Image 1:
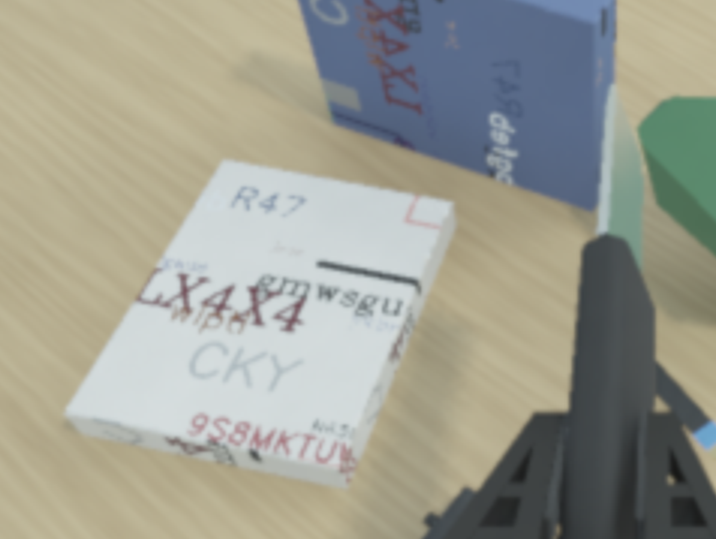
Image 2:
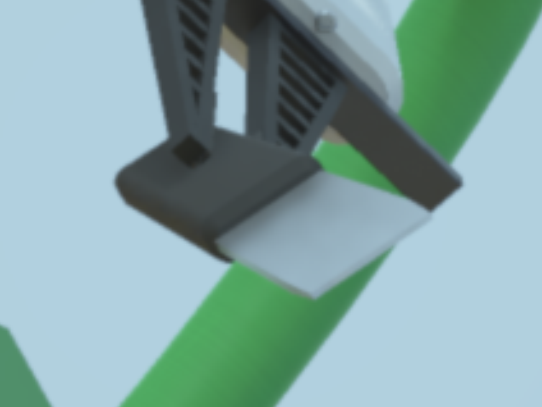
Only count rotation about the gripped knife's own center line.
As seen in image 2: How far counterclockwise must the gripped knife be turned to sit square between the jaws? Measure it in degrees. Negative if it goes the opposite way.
16

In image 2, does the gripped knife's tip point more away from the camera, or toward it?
toward

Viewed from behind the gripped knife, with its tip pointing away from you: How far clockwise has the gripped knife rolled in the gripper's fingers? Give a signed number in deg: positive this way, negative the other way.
-16
